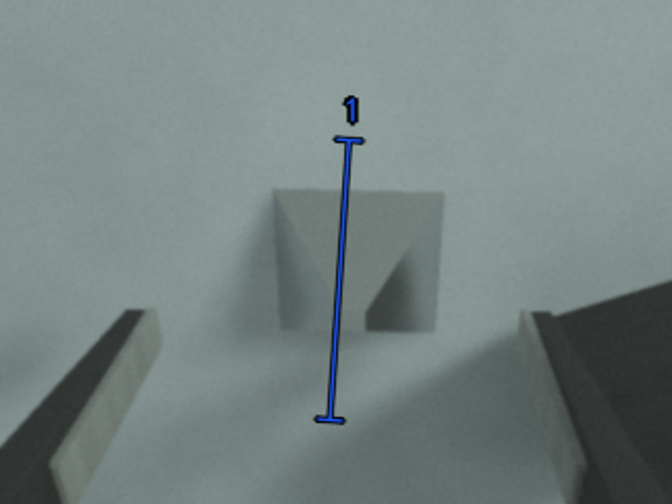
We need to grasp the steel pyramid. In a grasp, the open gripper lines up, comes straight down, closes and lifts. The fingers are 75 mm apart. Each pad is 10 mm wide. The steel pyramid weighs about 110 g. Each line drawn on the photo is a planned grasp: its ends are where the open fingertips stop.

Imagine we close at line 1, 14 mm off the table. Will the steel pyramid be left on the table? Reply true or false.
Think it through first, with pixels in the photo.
Open fingertips: (329, 419) and (349, 140)
Way in: clear.
The fingers overlap it by 9 mm from their tips.
They meet a corner or a slope.
That's too steep for friction to hold.
Answer: true
